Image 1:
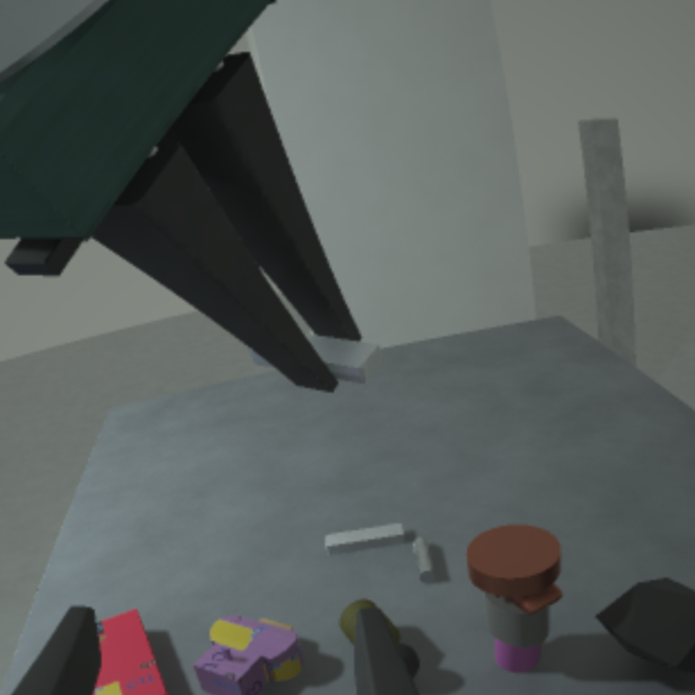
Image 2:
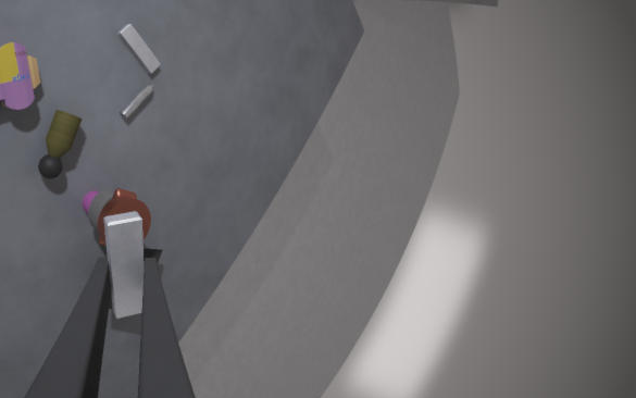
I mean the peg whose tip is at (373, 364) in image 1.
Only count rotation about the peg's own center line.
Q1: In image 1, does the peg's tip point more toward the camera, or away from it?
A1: toward

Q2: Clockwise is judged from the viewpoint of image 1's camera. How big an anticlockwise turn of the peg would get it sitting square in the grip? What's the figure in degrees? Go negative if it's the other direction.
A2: 20

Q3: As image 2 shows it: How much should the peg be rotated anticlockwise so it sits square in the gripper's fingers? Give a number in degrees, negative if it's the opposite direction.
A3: -20
